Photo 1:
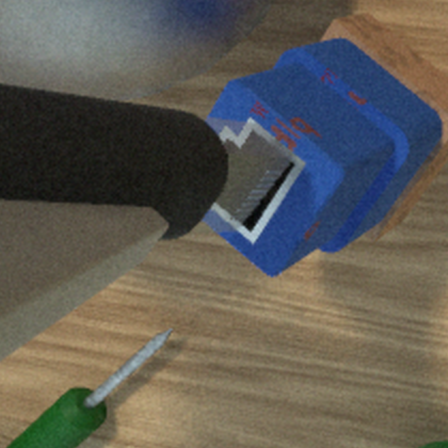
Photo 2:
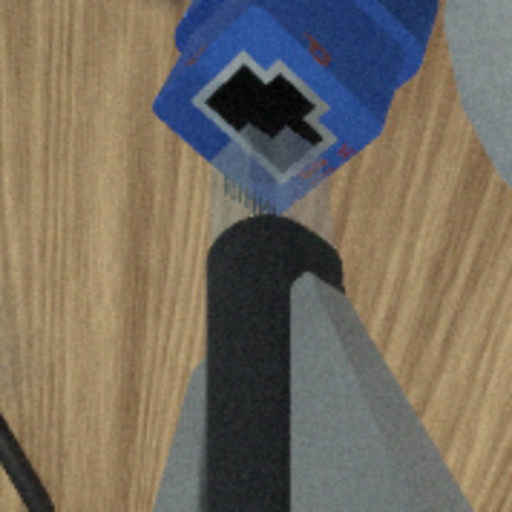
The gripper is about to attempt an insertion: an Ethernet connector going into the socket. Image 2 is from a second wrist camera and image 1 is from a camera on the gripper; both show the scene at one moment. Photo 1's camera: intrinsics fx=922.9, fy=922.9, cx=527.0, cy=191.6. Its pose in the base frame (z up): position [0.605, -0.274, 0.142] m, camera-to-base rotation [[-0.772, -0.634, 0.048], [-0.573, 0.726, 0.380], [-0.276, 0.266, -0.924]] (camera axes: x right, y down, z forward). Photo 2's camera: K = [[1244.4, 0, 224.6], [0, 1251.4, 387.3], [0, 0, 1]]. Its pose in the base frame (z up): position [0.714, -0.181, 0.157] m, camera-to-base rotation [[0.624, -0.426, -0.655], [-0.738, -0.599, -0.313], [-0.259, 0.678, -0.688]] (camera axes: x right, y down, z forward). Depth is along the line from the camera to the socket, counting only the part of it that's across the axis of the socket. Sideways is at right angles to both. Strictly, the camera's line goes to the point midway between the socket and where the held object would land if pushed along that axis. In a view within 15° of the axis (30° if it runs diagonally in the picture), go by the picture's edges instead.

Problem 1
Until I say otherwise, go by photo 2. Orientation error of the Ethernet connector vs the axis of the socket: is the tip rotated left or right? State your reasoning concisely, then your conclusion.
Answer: Tip at (269, 168)
30 mm back along its center line: (279, 371)
If it were straight, that would be at (193, 350)
The difference has a component of 87.7 px right
At about 10.75 px/mm, that's 87.7 / 10.75 = 8.2 mm
Its back end leans asin(8.2 / 30) = 16° that way, so its tip points left
=> Left
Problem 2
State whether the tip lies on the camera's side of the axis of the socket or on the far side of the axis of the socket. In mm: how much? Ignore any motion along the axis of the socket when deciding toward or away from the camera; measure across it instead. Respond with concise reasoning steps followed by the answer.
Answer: Photo 2: tip at (269, 168), socket at (264, 119)
Photo 1: tip at (247, 177), socket at (251, 181)
Let g be the gap along the axis, d the offset away from photo 2's camera, and s the offset to the right in photo 2
s ≈ 2.7 mm
In photo 2 it looks 4.5 mm out along the axis: 0.57 g + 0.82 d - 0.01 s = 4.5
In photo 1 it looks 0.2 mm out along the axis: 0.59 g - 0.62 d - 0.53 s = 0.2
Solving: g = 5.0 mm, d = 2.1 mm
=> 2.1 mm to the far side
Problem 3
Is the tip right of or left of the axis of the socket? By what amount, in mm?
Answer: 2.7 mm right
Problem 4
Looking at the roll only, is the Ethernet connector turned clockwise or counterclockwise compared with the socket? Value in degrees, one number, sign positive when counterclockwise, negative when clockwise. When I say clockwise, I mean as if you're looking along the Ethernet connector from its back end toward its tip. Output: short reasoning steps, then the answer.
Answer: Across its tip, its midline runs from (228, 141) to (308, 195)
Matched to the socket, that would run from (228, 141) to (308, 195)
So it's rolled about 0°
=> 0
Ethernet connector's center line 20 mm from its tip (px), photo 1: (145, 174)
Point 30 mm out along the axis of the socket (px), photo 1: (84, 259)
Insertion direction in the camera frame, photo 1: [0.28, -0.27, 0.92]
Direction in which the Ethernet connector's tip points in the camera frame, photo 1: [0.22, 0.00, 0.97]
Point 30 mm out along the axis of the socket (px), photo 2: (188, 290)
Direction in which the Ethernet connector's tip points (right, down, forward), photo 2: [-0.01, -0.74, 0.67]
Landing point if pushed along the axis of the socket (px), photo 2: (279, 143)
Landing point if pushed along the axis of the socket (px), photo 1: (269, 167)
